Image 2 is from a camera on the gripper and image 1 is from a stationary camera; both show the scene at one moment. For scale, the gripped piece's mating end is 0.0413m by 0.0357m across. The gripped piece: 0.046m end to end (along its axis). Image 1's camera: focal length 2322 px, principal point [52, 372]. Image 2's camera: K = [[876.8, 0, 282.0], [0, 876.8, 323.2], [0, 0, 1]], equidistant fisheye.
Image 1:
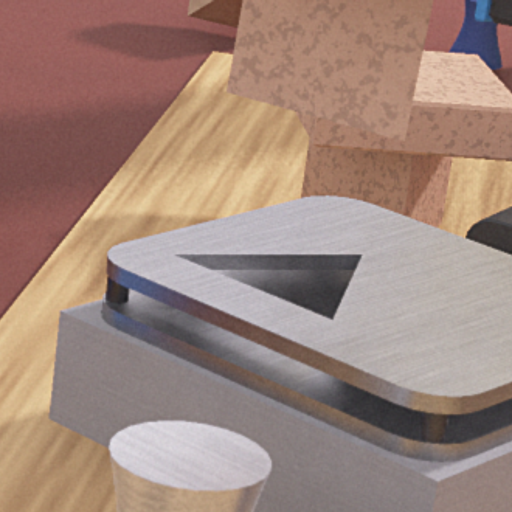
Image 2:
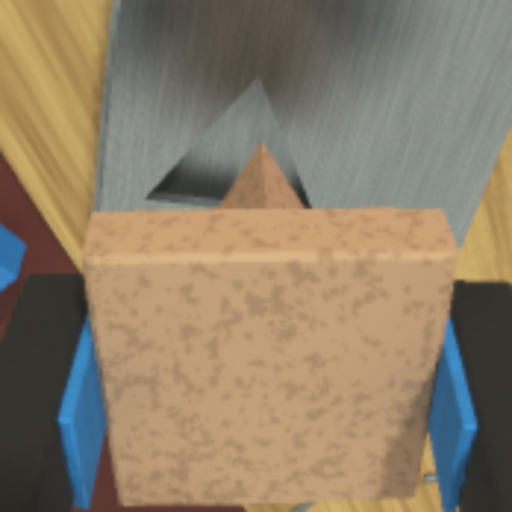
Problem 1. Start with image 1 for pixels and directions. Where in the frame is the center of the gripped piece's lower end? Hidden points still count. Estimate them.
[340, 111]
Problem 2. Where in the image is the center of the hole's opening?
[289, 275]
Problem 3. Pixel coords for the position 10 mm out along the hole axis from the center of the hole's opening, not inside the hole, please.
[295, 230]
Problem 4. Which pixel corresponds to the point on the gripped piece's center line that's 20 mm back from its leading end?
[359, 15]
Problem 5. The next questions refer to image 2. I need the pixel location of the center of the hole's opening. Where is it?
[239, 168]
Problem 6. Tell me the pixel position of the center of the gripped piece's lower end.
[260, 245]
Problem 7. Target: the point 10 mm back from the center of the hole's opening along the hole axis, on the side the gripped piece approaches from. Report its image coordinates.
[240, 192]
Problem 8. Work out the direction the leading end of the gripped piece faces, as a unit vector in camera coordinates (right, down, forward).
[-0.05, -0.62, 0.78]
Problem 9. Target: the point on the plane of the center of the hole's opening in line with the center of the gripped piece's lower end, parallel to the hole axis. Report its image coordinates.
[255, 150]
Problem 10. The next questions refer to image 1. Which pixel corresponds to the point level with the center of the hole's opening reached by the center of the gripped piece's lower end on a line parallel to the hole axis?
[316, 274]
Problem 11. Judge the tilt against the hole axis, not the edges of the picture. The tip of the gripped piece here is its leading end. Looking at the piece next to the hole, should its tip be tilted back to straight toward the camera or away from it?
Its tip should be tilted back away from the camera.
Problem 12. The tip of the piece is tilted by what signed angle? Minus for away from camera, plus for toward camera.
+5°
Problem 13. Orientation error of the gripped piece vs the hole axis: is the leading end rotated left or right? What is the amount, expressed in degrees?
Left, 3 deg
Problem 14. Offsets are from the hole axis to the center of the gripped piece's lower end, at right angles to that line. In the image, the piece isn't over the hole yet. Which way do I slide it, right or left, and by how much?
Left, 5.6 mm
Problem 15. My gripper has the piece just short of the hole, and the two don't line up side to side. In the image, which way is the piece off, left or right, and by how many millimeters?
Right, 5.6 mm
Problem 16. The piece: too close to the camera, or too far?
Too far
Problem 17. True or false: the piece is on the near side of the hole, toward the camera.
False
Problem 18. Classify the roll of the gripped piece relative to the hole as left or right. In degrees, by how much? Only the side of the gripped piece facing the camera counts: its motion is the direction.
Right, 10 deg
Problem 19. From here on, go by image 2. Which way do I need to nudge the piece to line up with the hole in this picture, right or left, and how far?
Left, 4.0 mm
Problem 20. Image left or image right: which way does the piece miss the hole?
Image right
